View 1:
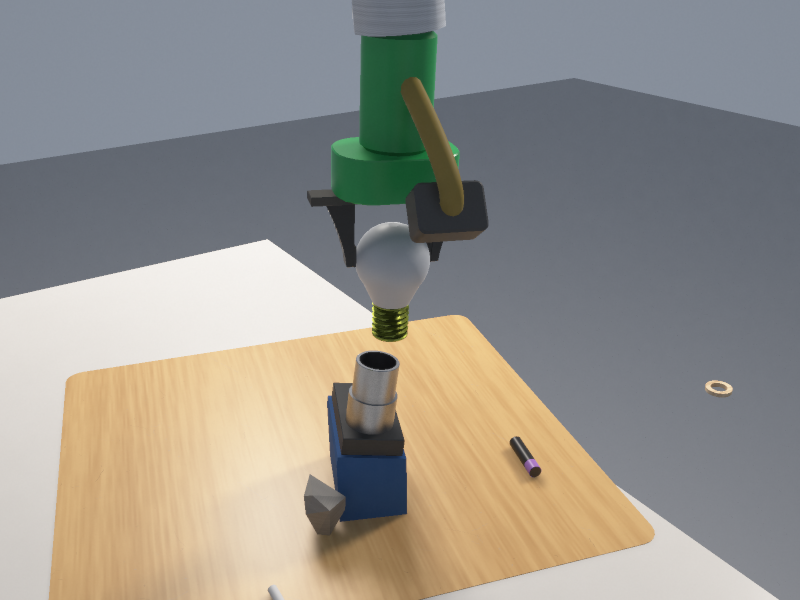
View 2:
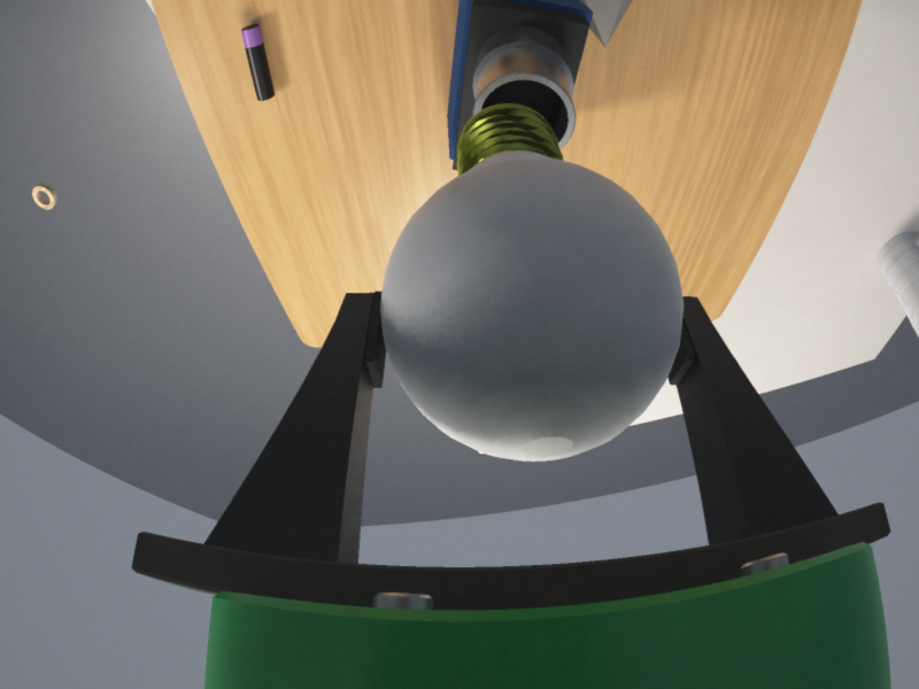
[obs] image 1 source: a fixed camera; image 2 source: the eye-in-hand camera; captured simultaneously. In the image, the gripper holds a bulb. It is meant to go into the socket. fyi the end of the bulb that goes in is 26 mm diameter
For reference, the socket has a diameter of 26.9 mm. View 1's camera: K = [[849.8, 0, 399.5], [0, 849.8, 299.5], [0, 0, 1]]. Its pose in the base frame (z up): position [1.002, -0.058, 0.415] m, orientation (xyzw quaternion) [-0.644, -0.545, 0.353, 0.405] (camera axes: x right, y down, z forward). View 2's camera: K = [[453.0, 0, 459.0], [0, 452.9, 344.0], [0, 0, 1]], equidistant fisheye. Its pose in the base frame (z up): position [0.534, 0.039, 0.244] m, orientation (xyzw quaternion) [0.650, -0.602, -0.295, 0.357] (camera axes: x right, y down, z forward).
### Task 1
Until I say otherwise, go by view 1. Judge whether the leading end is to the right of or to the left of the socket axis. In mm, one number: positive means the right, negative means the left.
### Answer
5.6
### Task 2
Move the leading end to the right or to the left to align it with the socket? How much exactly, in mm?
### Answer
Left, 5.6 mm
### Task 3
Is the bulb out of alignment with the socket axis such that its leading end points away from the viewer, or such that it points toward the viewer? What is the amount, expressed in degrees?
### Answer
Away, 2 degrees
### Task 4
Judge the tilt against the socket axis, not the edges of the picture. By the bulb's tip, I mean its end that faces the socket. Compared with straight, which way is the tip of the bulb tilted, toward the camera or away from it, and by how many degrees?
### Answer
Away from the camera, 2°
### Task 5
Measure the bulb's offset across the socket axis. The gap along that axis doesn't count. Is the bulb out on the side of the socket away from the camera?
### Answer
No
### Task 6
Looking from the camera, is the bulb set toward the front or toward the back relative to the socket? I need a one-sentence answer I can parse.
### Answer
It is set toward the front.
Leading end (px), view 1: (389, 334)
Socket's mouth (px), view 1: (377, 360)
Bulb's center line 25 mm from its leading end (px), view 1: (390, 302)
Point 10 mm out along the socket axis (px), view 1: (379, 348)
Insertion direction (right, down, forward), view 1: [-0.13, 0.91, 0.40]
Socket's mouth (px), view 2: (524, 119)
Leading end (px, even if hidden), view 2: (506, 144)
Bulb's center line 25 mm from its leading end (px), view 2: (516, 199)
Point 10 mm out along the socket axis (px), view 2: (524, 134)
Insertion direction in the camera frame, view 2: [0.10, -0.81, 0.58]
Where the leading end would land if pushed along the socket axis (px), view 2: (508, 110)
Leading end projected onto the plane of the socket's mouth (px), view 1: (385, 362)
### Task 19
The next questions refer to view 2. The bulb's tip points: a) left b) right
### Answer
a
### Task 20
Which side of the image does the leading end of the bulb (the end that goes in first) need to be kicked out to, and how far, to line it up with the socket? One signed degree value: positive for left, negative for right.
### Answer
-6°
